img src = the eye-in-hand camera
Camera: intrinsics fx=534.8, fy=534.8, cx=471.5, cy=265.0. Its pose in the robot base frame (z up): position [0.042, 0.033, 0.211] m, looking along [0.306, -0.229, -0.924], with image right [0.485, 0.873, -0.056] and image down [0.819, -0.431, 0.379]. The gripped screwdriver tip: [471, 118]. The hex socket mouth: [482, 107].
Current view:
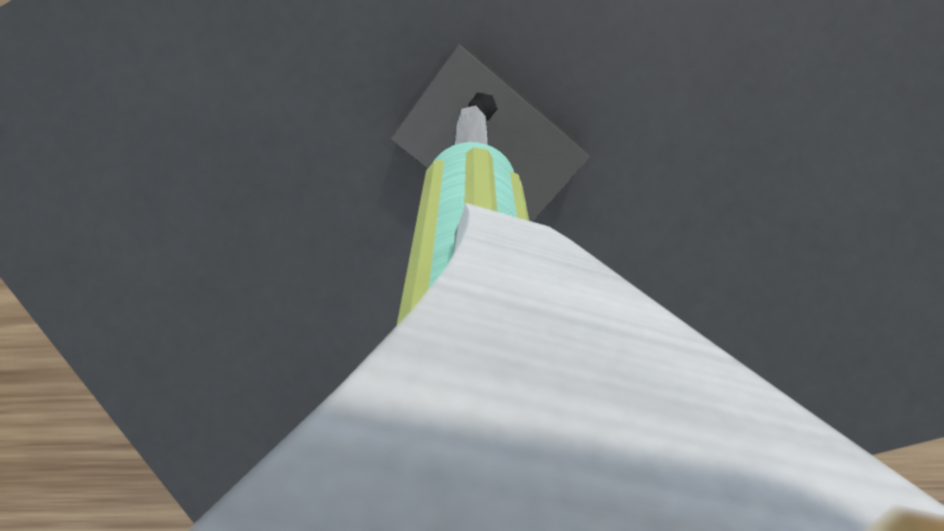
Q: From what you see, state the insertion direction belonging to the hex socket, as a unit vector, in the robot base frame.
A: [0.00, 0.00, -1.00]
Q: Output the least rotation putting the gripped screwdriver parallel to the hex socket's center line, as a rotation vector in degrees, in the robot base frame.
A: [-2, -10, 0]
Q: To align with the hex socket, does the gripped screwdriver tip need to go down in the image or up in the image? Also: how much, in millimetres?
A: 3.6 mm up
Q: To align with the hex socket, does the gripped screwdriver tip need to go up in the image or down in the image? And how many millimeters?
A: 3.6 mm up
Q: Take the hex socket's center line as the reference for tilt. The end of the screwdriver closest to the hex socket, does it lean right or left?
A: It leans left.
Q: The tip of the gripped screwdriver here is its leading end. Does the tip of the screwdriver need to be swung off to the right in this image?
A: Yes.
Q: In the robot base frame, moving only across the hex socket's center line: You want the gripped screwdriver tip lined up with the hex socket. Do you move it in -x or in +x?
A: -x
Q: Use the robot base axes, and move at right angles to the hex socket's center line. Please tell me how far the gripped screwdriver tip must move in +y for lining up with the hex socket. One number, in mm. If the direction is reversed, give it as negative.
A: 5.0
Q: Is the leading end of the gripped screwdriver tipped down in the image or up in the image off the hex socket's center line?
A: Up
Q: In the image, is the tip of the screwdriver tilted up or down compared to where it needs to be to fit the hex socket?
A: up
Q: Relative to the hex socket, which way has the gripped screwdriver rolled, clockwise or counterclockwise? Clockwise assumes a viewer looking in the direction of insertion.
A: Counterclockwise
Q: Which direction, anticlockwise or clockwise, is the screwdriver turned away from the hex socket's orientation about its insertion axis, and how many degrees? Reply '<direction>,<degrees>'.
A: anticlockwise,21
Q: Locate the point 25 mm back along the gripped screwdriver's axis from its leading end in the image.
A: [471, 143]
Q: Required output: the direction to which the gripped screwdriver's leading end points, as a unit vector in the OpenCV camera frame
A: [0.00, -0.53, 0.85]
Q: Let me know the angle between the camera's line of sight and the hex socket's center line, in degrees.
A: 6
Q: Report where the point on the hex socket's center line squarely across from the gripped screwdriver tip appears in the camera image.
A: [482, 108]
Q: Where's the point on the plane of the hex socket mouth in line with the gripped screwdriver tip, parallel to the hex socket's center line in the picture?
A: [471, 117]
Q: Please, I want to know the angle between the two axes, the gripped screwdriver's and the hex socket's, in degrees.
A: 10
